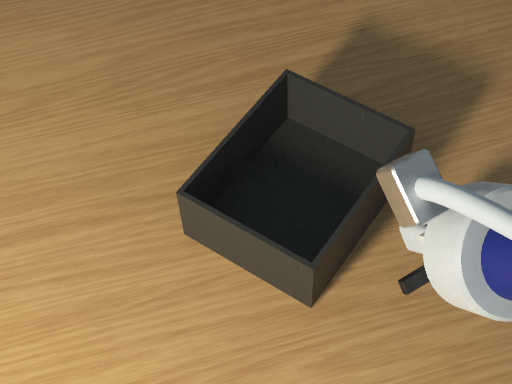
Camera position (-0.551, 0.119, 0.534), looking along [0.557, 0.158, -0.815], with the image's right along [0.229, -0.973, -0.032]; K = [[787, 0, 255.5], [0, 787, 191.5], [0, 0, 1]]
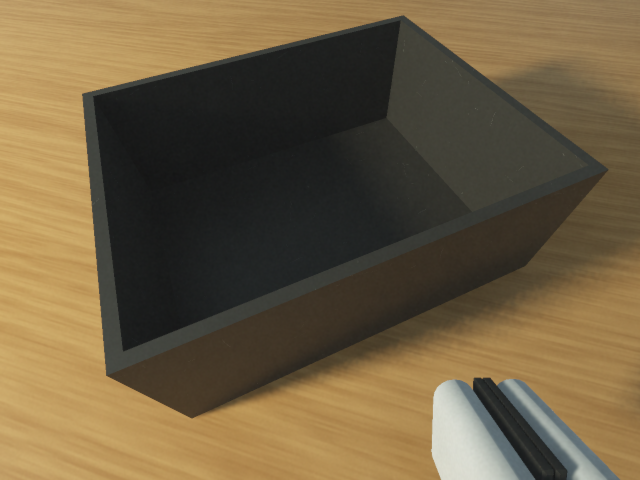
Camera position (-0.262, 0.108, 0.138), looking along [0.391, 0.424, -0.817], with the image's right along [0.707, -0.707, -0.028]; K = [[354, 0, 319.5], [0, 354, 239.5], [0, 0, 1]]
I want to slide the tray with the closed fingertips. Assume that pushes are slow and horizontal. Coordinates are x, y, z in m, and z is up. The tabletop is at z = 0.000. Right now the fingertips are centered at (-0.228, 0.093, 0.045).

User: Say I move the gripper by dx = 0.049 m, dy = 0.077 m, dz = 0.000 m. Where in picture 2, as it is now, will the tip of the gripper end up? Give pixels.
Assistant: (364, 161)

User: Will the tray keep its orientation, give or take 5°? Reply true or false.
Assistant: false
